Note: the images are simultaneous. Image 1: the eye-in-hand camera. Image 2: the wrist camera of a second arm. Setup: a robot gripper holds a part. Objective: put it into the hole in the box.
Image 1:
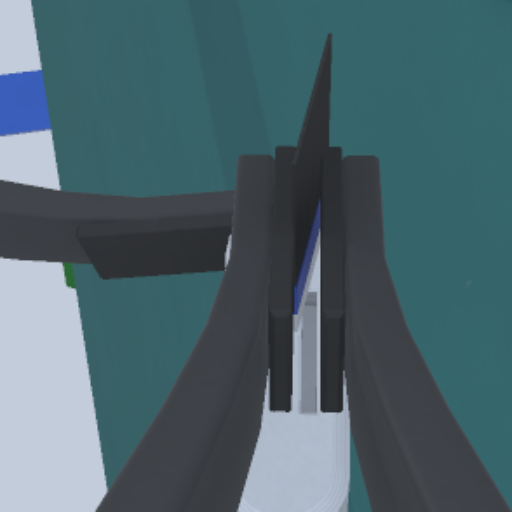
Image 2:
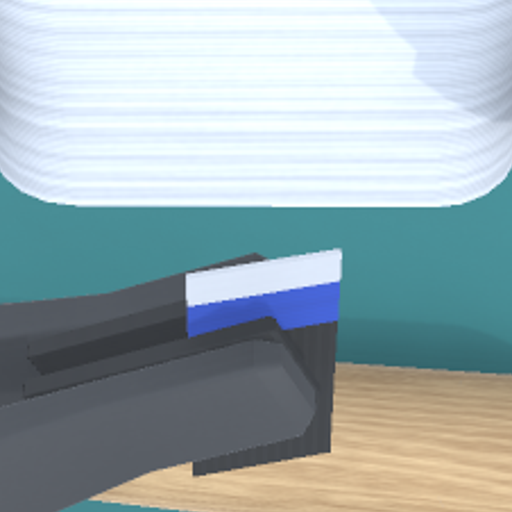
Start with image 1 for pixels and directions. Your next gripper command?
Turn the part 12 degrees counterclockwise, as seen from its tail end. Shift the part 1 mm closer to the camera. Then push it straight in.
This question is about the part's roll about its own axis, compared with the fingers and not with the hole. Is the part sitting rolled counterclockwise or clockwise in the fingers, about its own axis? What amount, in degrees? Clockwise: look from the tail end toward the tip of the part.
clockwise, 12 degrees
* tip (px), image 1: (310, 272)
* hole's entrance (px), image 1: (309, 350)
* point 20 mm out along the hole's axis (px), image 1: (310, 268)
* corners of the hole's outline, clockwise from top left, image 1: (302, 290), (317, 291), (316, 412), (300, 412)
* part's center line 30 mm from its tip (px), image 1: (312, 112)
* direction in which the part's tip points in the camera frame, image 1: [-0.02, 0.50, 0.86]
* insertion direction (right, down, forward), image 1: [-0.02, 0.50, 0.86]
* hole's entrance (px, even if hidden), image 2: (258, 128)
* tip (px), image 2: (264, 263)
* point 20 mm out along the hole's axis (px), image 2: (257, 277)
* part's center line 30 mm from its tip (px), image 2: (261, 449)
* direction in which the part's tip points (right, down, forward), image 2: [0.00, -0.70, -0.72]
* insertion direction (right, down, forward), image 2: [0.00, -0.70, -0.72]
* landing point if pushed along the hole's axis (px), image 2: (265, 128)
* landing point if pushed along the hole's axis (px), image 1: (309, 345)
